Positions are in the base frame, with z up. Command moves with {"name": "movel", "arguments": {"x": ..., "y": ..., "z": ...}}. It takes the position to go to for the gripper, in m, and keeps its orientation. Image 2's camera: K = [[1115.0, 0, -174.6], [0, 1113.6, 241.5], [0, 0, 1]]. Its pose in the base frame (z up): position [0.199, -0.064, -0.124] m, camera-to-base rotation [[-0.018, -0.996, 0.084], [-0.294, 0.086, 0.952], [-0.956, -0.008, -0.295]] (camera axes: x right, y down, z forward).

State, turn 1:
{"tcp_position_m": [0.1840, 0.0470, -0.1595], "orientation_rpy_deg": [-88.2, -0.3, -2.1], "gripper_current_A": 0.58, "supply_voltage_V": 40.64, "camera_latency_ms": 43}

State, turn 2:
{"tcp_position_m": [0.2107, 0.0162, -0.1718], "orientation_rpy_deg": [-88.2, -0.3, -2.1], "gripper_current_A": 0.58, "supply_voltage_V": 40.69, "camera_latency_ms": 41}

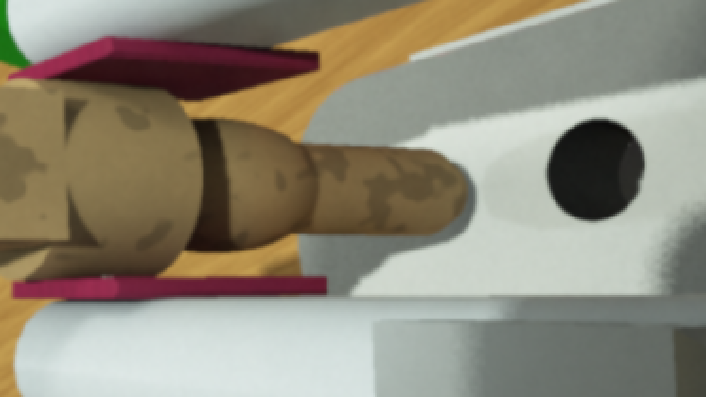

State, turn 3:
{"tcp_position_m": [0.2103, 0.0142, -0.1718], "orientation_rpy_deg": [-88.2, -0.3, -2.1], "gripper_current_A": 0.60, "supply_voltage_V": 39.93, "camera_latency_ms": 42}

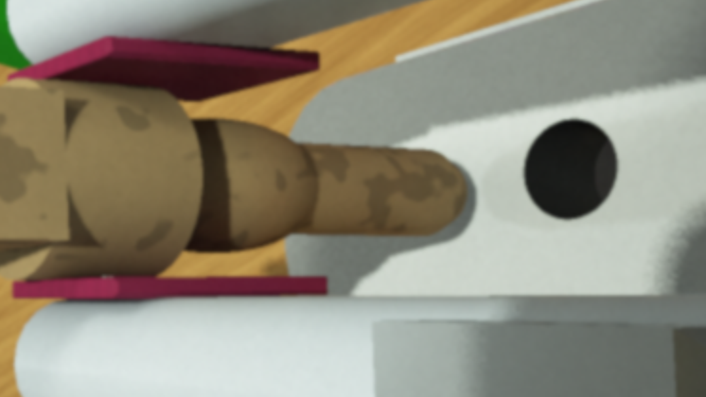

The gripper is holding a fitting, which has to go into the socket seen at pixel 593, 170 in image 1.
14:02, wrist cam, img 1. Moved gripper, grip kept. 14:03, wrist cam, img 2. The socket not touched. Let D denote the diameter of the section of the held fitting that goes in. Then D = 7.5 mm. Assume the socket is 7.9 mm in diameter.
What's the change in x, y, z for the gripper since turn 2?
[-0.0004, -0.0020, 0.0000]
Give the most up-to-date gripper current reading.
0.60 A
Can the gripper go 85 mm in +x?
{"name": "movel", "arguments": {"x": 0.2953, "y": 0.0142, "z": -0.1718}}
